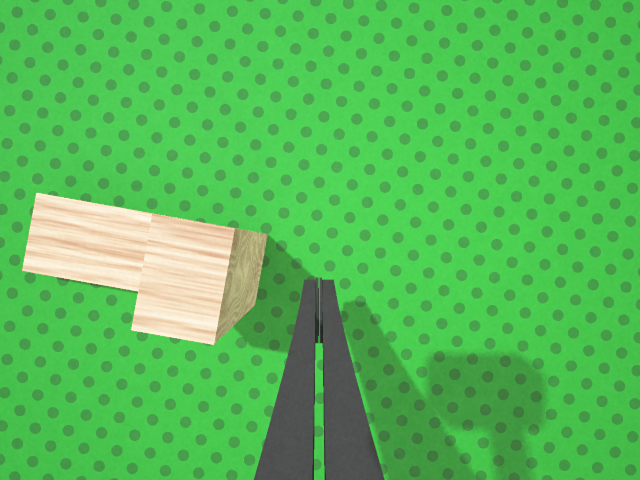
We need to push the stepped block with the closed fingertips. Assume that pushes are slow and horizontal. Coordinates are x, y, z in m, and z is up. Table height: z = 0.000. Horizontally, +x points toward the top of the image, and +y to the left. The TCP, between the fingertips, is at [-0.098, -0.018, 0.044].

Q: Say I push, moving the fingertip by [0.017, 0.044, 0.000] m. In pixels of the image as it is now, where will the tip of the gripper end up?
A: [199, 241]

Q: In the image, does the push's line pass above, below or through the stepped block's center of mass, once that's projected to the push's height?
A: Above it

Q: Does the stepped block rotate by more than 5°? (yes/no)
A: yes
